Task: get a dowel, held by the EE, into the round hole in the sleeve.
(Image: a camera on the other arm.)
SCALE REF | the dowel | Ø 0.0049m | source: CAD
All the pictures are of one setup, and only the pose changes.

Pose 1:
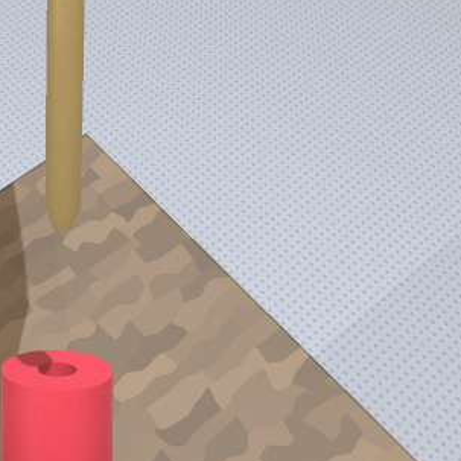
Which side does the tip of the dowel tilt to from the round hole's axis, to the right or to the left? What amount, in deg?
Left, 0.6 degrees

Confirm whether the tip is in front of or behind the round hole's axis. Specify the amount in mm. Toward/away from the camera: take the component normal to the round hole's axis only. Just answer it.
In front, 10.3 mm

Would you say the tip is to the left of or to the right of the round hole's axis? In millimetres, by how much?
Right, 0.8 mm

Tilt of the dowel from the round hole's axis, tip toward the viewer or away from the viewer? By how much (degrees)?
Away, 10.9 degrees

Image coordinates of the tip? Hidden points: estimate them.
[62, 226]

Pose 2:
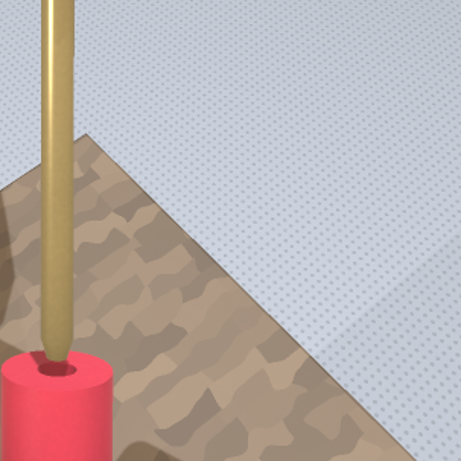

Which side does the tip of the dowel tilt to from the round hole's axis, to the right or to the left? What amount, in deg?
0.0 degrees

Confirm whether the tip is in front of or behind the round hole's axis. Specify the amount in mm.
0.0 mm

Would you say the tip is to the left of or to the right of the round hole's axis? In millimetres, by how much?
0.0 mm

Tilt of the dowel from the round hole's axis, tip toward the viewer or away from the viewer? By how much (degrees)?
0.0 degrees

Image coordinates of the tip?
[56, 357]

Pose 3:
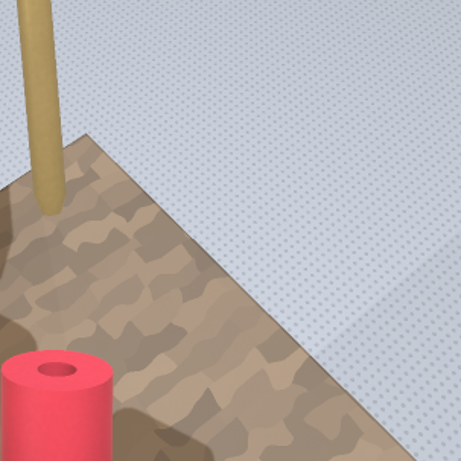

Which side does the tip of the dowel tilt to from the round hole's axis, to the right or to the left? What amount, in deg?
Right, 4.6 degrees

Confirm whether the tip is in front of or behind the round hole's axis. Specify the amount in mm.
In front, 0.9 mm

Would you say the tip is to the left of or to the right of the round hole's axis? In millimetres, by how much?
Left, 0.8 mm

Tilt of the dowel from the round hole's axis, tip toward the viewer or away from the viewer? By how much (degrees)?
Away, 7.8 degrees

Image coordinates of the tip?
[51, 212]

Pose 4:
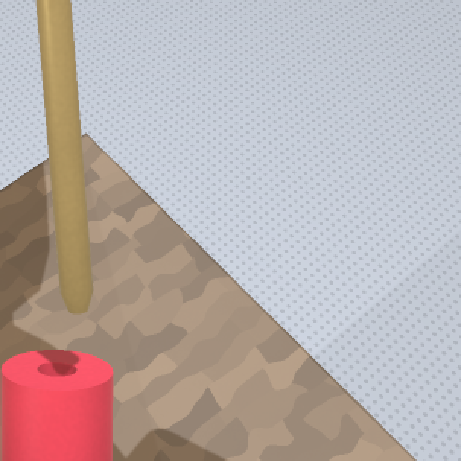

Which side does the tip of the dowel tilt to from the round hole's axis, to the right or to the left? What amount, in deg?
Right, 4.6 degrees

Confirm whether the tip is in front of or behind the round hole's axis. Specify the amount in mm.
In front, 1.9 mm

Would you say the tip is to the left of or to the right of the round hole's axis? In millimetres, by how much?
Right, 3.1 mm

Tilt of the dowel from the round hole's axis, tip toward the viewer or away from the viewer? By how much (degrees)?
Away, 7.1 degrees

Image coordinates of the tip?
[78, 309]

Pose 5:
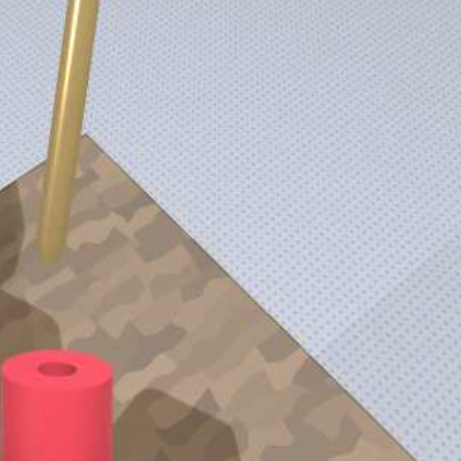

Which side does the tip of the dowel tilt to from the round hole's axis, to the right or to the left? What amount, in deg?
Left, 7.6 degrees

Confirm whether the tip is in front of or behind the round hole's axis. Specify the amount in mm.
Behind, 9.8 mm

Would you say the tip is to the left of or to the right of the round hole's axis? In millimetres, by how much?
Left, 1.4 mm

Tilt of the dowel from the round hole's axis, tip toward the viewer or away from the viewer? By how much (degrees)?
Away, 1.8 degrees

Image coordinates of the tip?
[48, 260]

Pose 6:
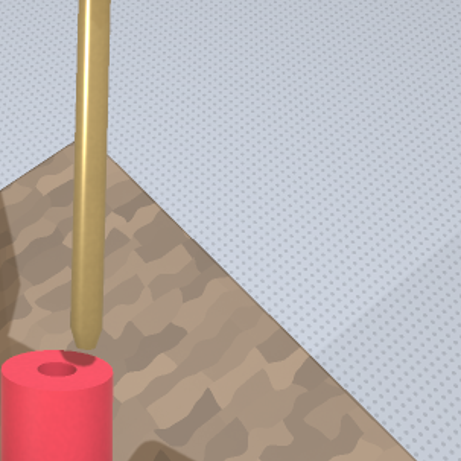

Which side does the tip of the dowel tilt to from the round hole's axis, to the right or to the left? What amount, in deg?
Left, 1.3 degrees

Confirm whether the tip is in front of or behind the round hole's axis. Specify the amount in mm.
Behind, 1.3 mm

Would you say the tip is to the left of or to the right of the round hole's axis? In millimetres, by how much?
Right, 4.3 mm

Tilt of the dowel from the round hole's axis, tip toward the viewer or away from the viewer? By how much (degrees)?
Toward, 4.0 degrees

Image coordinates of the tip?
[85, 346]

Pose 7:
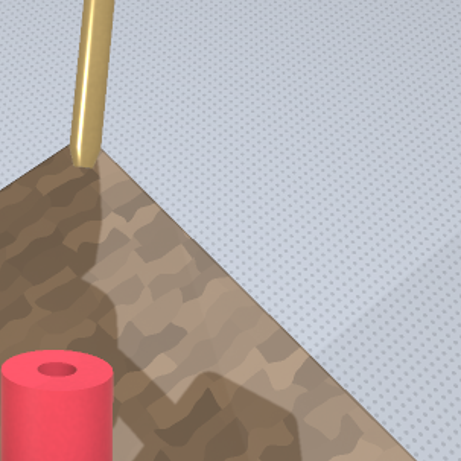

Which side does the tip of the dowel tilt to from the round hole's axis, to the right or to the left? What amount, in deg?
Left, 5.5 degrees

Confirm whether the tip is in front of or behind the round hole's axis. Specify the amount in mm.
Behind, 6.1 mm

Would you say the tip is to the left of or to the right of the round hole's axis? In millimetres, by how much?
Right, 3.9 mm

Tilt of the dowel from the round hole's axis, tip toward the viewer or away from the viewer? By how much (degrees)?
Toward, 10.2 degrees

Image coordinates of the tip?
[83, 167]

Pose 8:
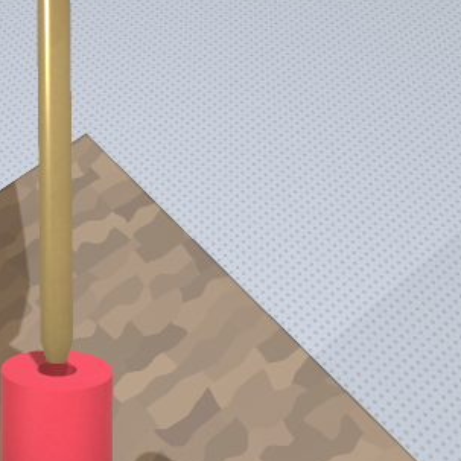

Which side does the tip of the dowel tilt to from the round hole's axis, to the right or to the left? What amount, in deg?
Right, 0.6 degrees

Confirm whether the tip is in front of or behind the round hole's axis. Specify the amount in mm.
0.0 mm

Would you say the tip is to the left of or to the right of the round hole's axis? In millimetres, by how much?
0.0 mm

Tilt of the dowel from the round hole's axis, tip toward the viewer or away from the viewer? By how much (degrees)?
Toward, 0.2 degrees

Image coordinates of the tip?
[56, 360]
